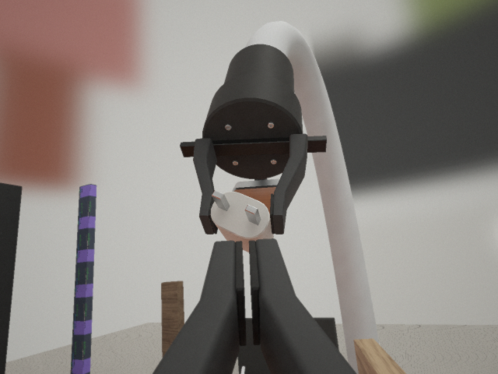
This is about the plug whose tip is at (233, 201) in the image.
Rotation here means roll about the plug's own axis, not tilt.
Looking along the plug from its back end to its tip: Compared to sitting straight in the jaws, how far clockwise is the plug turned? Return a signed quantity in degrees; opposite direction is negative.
-25.0
